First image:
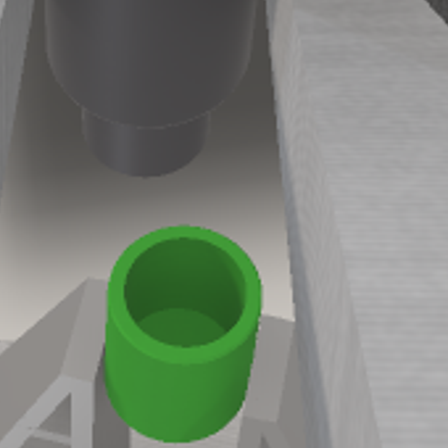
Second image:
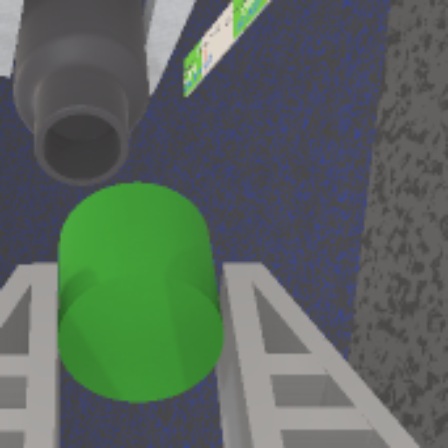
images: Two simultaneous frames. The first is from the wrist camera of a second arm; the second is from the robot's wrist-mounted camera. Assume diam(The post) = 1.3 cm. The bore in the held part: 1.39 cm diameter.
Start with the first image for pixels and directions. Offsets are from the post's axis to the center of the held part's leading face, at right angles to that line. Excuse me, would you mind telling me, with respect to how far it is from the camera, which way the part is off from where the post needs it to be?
Too near the camera
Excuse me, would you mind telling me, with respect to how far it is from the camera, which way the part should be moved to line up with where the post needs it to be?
Farther from the camera
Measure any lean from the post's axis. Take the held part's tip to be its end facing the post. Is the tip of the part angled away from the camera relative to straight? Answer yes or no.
yes
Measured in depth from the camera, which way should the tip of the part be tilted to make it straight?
Toward the camera
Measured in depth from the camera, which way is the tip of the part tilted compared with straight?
Away from the camera
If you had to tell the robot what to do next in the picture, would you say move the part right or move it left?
I'd say move it left.
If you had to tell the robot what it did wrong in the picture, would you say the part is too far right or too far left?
I'd say it's too far right.
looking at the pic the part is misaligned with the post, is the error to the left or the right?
to the right
